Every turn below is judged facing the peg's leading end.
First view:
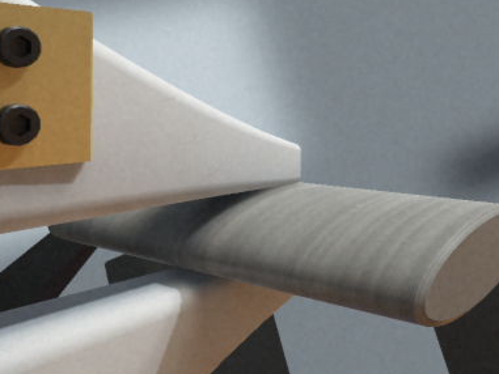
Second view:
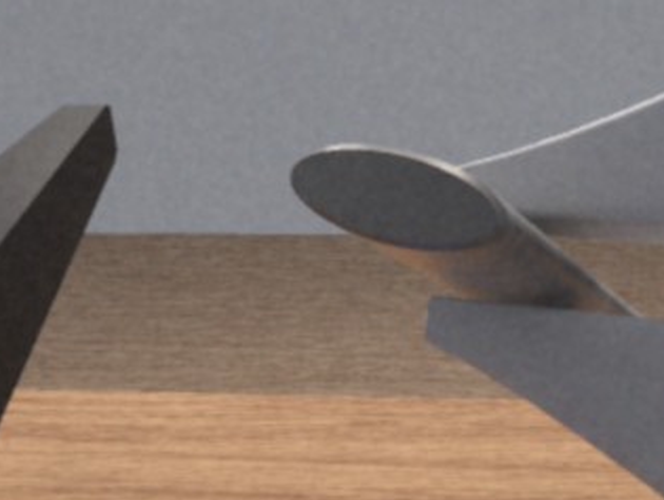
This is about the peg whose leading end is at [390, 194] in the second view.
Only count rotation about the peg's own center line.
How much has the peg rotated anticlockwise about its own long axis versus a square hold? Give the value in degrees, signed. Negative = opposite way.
-10
